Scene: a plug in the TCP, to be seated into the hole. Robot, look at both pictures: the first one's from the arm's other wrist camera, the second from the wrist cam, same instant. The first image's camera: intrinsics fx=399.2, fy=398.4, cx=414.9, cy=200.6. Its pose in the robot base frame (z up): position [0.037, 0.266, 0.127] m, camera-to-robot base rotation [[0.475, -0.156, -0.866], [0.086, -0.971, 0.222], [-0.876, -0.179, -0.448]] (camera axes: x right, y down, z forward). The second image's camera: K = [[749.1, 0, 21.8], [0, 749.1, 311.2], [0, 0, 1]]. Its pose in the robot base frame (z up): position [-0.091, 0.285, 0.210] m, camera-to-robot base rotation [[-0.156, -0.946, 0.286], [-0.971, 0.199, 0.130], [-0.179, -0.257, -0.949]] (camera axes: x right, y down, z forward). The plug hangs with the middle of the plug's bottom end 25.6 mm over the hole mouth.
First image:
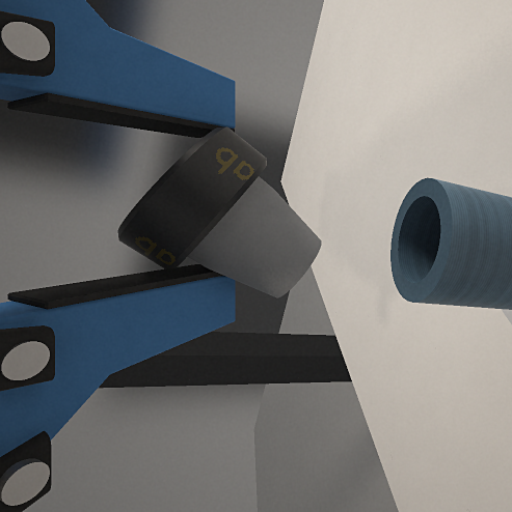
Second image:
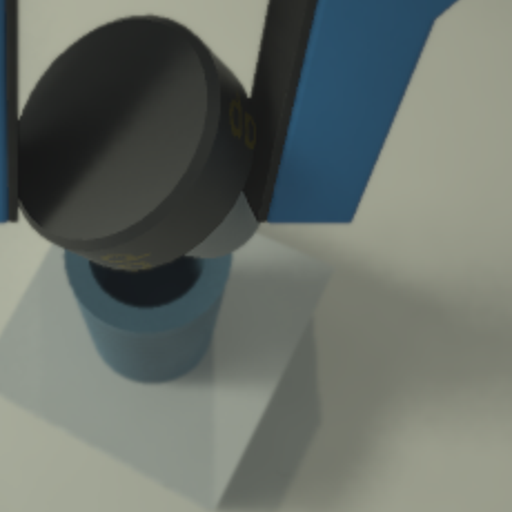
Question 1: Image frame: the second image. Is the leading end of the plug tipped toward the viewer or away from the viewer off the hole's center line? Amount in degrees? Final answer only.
away, 4°
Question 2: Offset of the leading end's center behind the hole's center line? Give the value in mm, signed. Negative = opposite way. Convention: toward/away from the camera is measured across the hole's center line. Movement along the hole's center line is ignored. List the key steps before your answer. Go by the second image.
The second image: leading end at (215, 207), hole at (146, 252)
The first image: leading end at (298, 267), hole at (417, 238)
Let g be the gap along the axis, d the offset away from the second image's camera, and s the offset to the right in the second image
s ≈ 10.3 mm
In the second image it looks 5.5 mm out along the axis: 0.33 g + 0.94 d - 0.11 s = 5.5
In the first image it looks 24.1 mm out along the axis: 0.88 g - 0.47 d + 0.05 s = 24.1
Solving: g = 25.7 mm, d = -2.0 mm
So: -2.0
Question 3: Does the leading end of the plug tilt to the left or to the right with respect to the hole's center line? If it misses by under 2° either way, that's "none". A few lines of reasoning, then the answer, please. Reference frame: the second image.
Leading end at (215, 207)
20 mm back along its center line: (143, 158)
If it were straight, that would be at (226, 139)
The difference has a component of 82.3 px to the left
At about 8.66 px/mm, that's 82.3 / 8.66 = 9.5 mm
Its rear end leans asin(9.5 / 20) = 28° that way, so its leading end points to the right
So: right
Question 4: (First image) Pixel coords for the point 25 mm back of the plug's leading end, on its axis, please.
(193, 193)
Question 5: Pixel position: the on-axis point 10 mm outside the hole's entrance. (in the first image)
(378, 232)
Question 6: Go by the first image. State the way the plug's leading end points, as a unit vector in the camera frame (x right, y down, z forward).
[0.70, 0.63, 0.34]
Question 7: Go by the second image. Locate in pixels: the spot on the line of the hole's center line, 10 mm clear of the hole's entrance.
(145, 231)
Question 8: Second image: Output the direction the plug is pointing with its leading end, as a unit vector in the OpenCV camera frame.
[0.63, 0.19, 0.75]
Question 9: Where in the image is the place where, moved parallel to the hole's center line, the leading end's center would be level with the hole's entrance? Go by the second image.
(205, 264)
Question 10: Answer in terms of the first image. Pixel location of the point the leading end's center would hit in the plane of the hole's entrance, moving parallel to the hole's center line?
(405, 278)
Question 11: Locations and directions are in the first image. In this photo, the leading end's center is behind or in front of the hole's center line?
behind
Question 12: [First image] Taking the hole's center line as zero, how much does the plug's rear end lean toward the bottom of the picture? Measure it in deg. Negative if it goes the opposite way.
-29
